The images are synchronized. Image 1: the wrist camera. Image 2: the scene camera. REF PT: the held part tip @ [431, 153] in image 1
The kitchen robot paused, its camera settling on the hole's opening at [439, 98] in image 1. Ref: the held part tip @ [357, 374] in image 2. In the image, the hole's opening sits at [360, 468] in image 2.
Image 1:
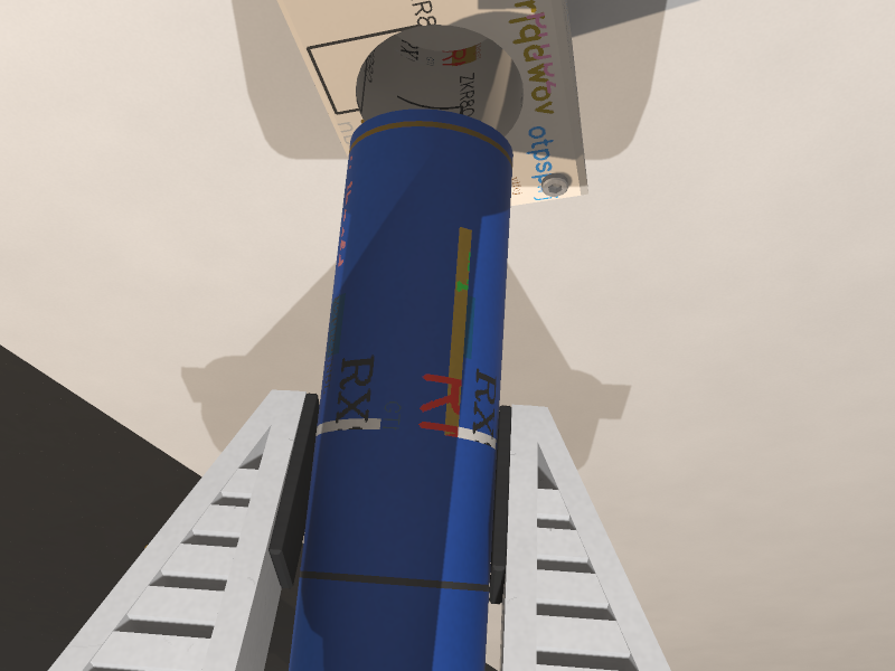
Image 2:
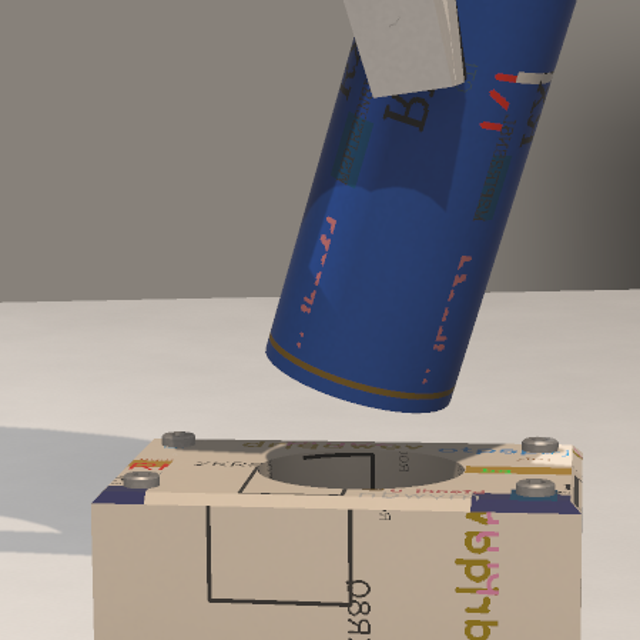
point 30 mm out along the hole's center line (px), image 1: [434, 241]
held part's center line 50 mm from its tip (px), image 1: [402, 489]
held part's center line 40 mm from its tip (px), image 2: [447, 75]
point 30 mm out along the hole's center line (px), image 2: [359, 238]
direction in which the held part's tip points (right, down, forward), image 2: [-0.22, 0.91, 0.34]
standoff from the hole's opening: 12.6 mm
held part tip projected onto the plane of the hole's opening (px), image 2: [358, 470]
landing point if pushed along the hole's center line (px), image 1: [433, 98]
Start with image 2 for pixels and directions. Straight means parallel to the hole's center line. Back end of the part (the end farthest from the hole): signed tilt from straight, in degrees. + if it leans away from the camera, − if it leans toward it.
-9°
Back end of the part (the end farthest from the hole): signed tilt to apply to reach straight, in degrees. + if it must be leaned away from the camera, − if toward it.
9°
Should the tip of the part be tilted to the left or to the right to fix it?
The tip should be tilted to the right.
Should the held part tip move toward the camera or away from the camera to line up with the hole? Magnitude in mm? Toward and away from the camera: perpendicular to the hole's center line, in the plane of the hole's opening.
away, 0.9 mm
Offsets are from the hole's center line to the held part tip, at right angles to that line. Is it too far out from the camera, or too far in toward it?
Too far in toward the camera, 0.9 mm.
